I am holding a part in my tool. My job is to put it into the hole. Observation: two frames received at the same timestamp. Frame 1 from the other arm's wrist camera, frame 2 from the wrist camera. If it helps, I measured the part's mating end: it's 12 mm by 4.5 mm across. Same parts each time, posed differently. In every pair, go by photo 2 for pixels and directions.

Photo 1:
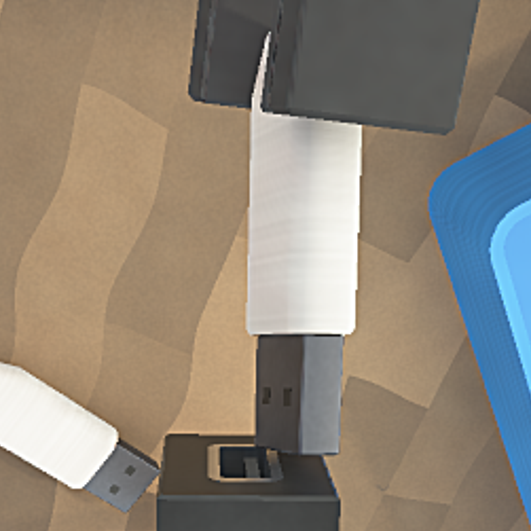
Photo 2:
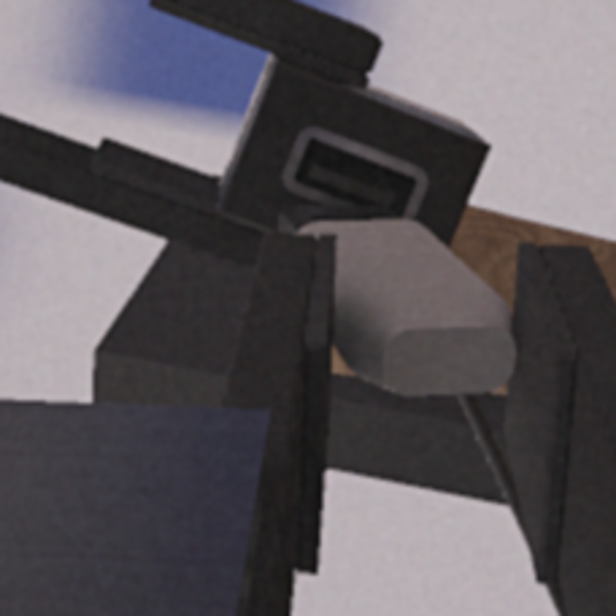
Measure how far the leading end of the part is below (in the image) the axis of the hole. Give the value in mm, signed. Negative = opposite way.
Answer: +4.7

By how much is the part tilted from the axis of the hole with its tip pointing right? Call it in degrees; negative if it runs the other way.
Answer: -9

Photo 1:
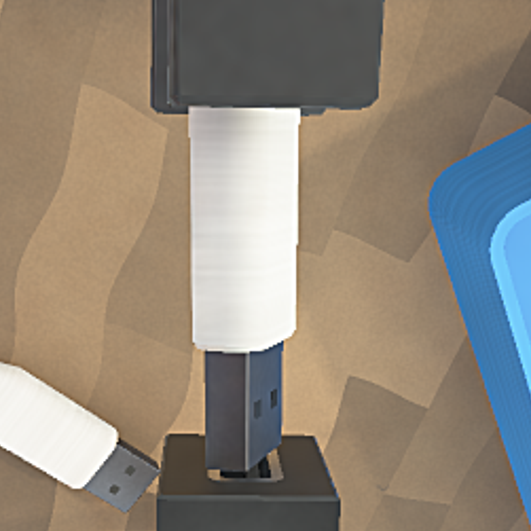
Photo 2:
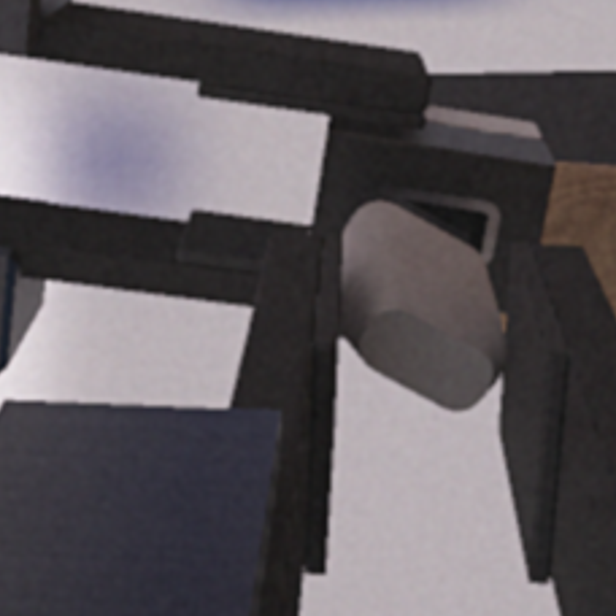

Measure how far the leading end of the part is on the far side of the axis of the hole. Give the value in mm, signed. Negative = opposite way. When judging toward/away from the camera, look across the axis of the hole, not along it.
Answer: -0.5

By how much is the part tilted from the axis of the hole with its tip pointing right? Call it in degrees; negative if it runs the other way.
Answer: 0
